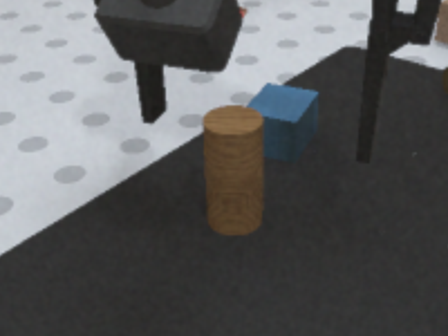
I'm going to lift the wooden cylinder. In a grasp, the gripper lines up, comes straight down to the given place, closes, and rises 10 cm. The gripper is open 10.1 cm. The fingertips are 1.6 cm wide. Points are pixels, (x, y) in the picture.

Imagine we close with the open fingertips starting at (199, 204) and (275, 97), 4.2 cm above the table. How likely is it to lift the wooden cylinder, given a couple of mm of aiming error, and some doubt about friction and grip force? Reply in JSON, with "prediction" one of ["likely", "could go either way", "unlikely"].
{"prediction": "likely"}
